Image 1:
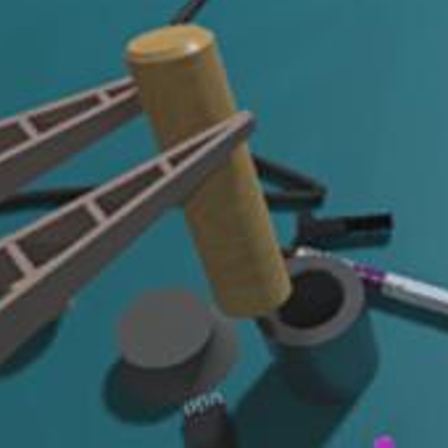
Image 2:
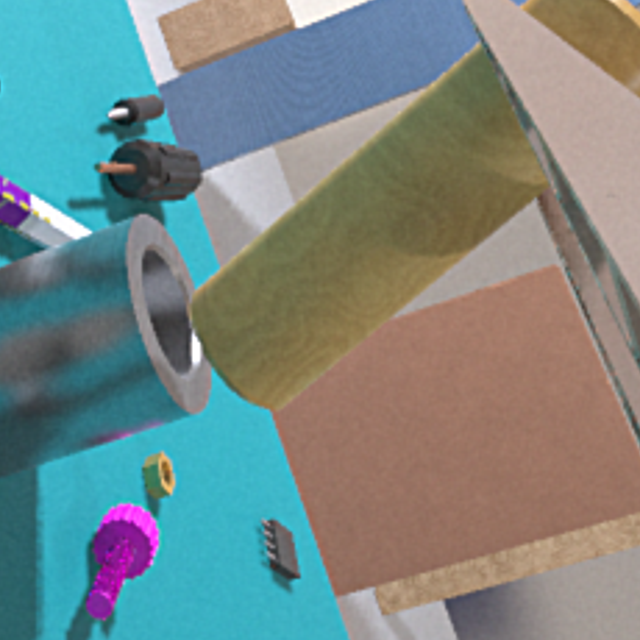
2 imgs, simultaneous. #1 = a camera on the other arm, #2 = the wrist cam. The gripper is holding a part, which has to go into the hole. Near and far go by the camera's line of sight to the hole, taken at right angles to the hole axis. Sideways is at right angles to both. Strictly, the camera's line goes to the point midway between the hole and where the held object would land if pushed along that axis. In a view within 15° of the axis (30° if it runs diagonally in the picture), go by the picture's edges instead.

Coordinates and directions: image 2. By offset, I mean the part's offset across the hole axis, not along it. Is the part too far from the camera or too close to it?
Too close to the camera, by 13.2 mm.
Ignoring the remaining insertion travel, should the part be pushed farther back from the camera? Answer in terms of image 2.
Yes.
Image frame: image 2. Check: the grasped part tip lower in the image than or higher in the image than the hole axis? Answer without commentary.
Lower
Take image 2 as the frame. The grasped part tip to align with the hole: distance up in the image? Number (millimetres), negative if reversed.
11.3
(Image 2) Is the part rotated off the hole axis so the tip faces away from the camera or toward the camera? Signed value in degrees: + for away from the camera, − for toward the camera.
7
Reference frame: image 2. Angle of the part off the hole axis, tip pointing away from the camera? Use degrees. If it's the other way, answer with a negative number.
7
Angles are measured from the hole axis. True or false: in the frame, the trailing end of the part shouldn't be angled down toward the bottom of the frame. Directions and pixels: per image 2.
False
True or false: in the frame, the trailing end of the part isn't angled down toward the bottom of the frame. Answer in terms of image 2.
True
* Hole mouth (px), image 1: (307, 298)
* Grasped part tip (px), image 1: (255, 300)
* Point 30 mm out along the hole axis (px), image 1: (289, 246)
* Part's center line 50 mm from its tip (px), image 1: (211, 170)
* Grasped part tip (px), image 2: (231, 352)
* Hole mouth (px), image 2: (171, 309)
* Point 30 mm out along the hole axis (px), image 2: (305, 261)
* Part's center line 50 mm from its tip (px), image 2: (436, 178)
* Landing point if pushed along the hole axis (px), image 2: (166, 374)
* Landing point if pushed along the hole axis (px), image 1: (265, 322)
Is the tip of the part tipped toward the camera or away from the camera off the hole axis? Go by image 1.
Toward
